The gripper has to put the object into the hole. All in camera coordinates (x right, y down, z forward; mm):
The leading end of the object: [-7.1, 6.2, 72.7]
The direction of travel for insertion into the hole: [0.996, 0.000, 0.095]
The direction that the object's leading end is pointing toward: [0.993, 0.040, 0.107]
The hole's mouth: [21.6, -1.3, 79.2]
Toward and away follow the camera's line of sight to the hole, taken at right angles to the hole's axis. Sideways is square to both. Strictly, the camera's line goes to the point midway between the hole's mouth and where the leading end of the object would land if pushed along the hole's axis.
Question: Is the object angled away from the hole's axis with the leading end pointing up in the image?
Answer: no
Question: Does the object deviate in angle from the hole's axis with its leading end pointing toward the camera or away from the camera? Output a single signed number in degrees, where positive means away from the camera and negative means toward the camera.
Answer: 1
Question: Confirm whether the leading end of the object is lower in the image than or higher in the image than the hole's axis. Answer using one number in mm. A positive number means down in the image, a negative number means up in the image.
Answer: 8
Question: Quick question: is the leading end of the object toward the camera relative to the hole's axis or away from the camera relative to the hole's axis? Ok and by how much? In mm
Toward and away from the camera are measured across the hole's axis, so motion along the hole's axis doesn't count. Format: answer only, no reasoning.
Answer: toward, 3 mm
